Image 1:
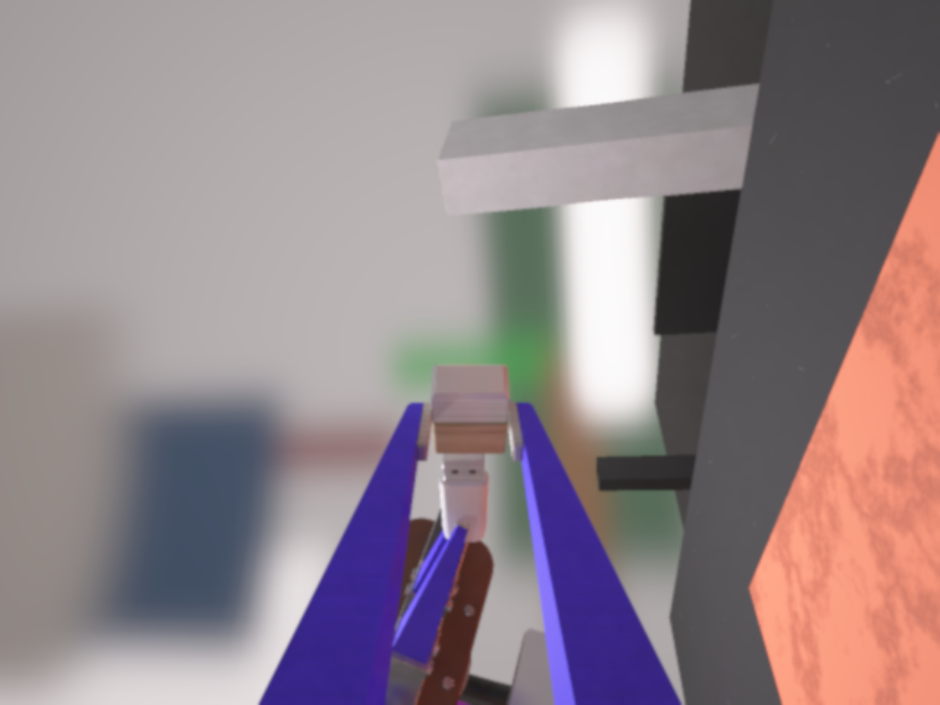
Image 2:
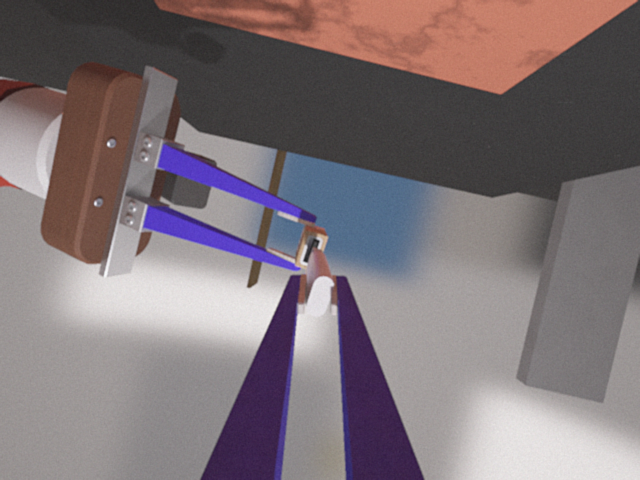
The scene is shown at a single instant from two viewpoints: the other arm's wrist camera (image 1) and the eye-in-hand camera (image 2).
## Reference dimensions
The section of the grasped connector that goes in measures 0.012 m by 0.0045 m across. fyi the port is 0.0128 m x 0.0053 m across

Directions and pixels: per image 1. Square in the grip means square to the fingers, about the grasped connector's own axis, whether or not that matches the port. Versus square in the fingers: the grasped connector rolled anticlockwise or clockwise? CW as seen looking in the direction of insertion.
Clockwise
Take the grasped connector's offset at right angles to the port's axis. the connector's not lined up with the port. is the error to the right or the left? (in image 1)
to the left
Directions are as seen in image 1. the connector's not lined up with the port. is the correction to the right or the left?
to the right
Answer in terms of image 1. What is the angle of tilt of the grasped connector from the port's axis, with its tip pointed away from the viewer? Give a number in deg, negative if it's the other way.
0
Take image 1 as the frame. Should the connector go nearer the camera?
Yes
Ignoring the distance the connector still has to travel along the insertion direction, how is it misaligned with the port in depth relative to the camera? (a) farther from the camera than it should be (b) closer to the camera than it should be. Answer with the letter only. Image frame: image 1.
a
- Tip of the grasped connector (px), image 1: x=463, y=454
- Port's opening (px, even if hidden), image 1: x=470, y=436
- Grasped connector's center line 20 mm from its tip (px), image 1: x=464, y=489
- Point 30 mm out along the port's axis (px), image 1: x=470, y=493
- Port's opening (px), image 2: x=311, y=251
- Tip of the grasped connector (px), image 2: x=313, y=260
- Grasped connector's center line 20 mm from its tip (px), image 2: x=315, y=272
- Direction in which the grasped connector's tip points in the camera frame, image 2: [-0.06, -0.19, 0.98]
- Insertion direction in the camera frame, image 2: [-0.06, -0.19, 0.98]
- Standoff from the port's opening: 10 mm
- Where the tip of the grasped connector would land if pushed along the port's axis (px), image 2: x=312, y=255
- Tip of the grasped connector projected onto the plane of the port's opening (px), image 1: x=463, y=433
